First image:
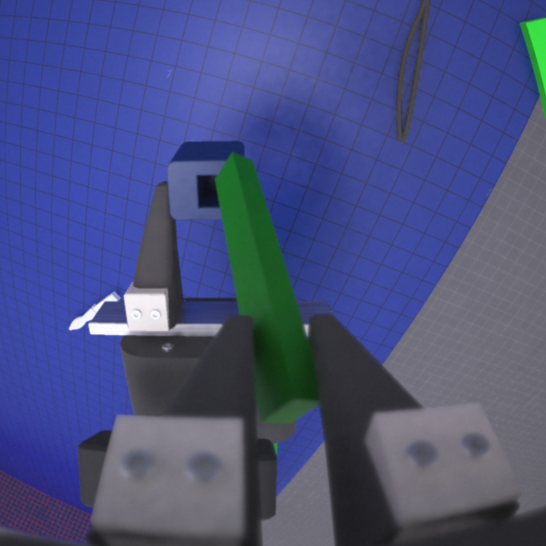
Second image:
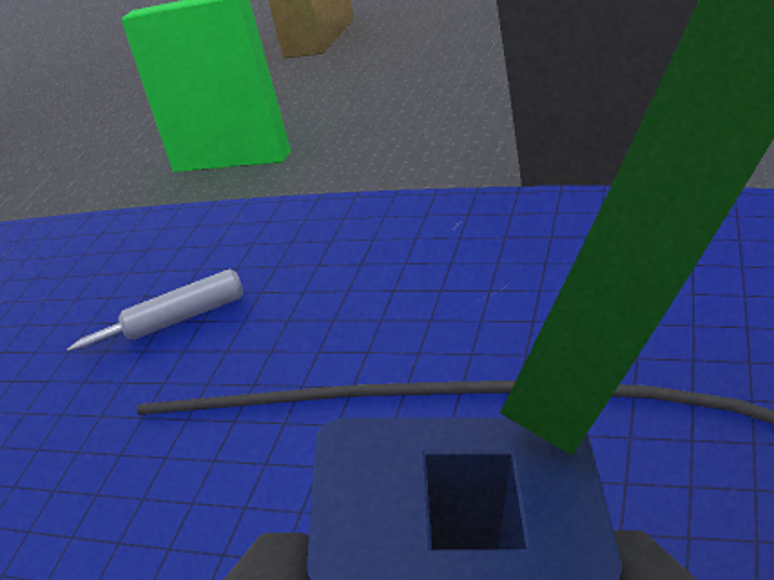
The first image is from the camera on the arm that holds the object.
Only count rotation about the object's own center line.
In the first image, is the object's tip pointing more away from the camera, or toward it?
away
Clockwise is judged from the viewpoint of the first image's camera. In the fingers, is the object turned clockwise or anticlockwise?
clockwise
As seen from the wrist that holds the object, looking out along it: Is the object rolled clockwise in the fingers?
yes
